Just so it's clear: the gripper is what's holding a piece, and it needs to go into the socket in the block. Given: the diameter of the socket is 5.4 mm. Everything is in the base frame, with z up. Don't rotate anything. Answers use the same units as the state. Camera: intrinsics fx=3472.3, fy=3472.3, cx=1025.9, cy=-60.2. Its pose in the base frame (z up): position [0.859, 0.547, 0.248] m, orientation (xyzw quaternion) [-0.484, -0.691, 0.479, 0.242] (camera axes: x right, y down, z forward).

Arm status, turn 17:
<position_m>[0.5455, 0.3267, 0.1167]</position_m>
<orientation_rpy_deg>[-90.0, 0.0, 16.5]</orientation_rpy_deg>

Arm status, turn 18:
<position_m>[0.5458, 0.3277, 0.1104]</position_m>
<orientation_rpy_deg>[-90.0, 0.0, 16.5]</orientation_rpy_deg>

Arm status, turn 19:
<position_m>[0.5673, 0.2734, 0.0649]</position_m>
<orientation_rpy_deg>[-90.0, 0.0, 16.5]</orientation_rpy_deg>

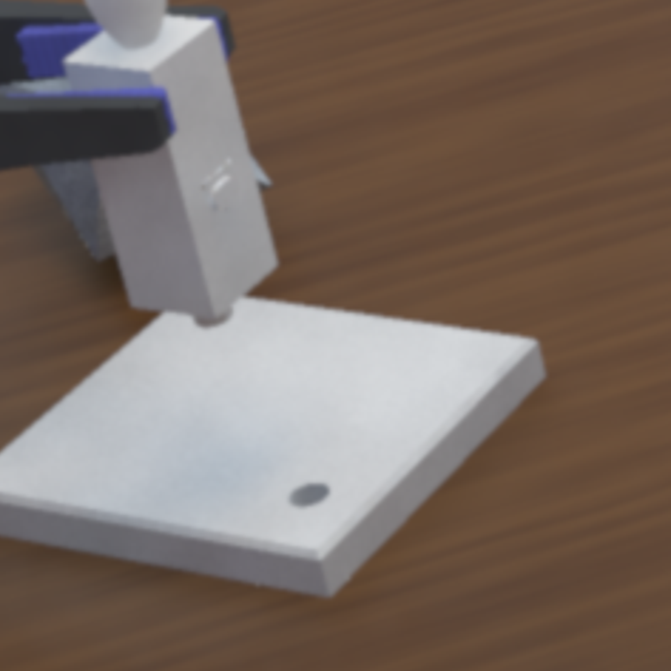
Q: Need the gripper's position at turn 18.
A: [0.5458, 0.3277, 0.1104]

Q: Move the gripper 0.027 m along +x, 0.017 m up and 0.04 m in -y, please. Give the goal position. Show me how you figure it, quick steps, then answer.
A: Now at [0.5673, 0.2734, 0.0649]
Move by [0.0270, -0.0400, 0.0170]
x: 0.5673 + 0.0270 = 0.5943
y: 0.2734 - 0.0400 = 0.2334
z: 0.0649 + 0.0170 = 0.0819
Final answer: [0.5943, 0.2334, 0.0819]
